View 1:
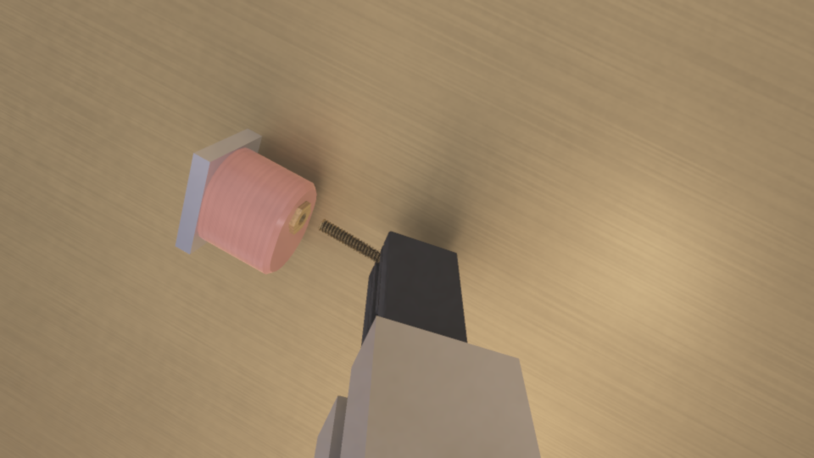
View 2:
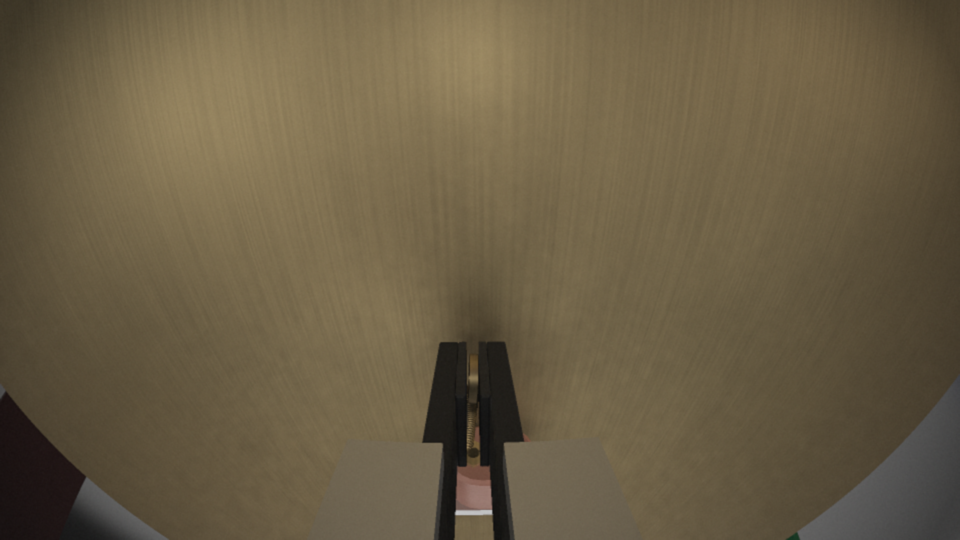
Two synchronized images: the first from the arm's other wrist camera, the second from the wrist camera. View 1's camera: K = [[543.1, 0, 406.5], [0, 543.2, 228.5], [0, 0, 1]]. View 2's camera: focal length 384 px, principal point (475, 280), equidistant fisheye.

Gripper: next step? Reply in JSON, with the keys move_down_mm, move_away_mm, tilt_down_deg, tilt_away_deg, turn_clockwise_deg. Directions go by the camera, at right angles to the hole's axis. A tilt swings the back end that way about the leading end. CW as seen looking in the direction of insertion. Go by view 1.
{"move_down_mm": 1.4, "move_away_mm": 1.0, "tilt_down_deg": -1, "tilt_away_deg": -4, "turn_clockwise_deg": 0}
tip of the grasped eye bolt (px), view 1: (321, 224)
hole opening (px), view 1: (302, 219)
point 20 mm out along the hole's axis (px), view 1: (362, 251)
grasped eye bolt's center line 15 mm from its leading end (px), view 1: (366, 250)
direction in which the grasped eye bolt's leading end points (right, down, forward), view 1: [-0.87, -0.50, 0.03]
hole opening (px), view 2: (473, 452)
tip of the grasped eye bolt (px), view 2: (468, 444)
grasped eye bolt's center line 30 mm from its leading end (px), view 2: (472, 385)
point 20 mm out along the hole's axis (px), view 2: (473, 420)
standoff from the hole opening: 5.9 mm
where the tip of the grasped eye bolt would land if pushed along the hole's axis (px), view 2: (468, 452)
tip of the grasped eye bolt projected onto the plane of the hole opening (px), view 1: (303, 214)

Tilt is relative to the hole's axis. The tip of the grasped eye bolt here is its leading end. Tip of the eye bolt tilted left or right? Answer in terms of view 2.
Left

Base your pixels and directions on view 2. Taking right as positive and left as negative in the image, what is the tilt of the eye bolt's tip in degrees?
-3°

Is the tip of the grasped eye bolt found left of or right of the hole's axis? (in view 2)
left

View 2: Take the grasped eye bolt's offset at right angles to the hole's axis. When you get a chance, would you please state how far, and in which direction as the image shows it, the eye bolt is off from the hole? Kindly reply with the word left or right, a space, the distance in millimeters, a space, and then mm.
left 1.7 mm
